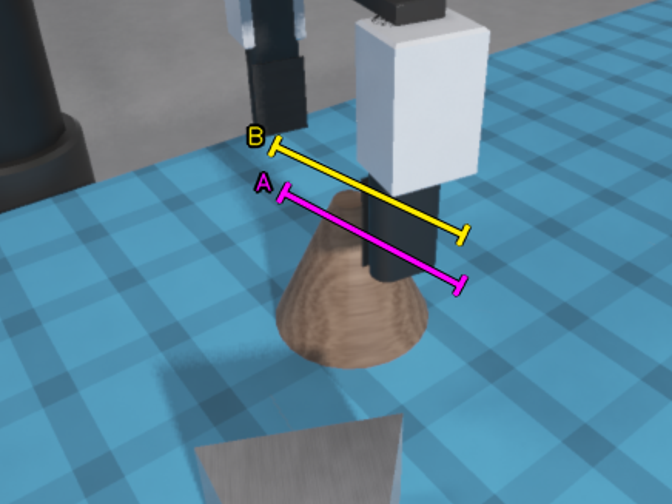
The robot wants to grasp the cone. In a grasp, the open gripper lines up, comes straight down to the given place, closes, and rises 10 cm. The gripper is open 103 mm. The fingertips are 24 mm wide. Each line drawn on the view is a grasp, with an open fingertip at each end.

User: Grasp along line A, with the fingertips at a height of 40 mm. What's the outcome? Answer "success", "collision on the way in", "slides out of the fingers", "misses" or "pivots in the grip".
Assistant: success
